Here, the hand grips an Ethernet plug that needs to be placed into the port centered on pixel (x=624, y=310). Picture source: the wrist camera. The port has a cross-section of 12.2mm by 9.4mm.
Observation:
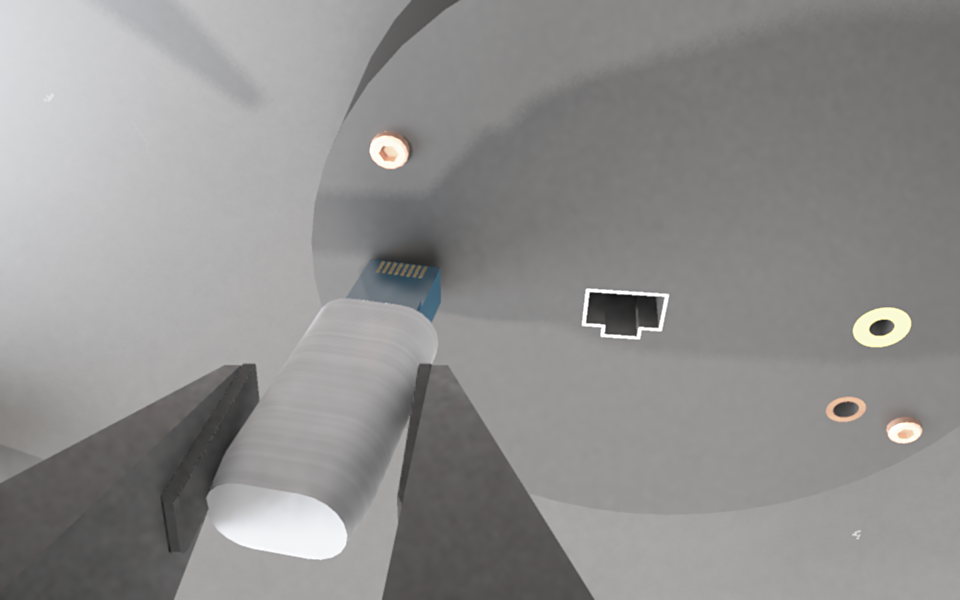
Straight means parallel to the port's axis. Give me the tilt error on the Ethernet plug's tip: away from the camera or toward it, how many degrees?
Away from the camera, 9°

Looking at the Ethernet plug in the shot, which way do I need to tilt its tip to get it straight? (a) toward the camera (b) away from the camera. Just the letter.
a

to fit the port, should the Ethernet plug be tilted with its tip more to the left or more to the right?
left

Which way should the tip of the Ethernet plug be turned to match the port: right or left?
Left

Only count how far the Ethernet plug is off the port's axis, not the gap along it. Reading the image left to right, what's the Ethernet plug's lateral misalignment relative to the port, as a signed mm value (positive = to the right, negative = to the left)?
-36 mm

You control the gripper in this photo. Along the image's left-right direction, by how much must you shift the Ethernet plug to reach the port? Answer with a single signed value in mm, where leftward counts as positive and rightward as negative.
-36 mm

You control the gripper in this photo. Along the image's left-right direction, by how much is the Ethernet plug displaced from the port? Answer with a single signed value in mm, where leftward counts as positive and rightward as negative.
+36 mm

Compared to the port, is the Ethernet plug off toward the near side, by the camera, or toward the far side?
Toward the near side, 3 mm.

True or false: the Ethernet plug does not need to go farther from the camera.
False
